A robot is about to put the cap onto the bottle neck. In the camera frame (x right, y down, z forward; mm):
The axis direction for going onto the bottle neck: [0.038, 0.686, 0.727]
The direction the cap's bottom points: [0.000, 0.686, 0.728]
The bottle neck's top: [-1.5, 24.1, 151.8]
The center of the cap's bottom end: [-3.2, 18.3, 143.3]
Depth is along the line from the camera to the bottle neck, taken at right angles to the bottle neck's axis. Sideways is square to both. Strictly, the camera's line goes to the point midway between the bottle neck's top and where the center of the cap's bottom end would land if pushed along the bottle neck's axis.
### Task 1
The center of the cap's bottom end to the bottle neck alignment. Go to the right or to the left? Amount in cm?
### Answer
Right, 0.14 cm
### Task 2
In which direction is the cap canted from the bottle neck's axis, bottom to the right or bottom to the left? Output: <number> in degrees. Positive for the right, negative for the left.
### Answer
-2
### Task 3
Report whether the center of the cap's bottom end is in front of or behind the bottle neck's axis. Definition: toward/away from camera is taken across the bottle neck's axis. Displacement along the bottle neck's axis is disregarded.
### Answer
In front
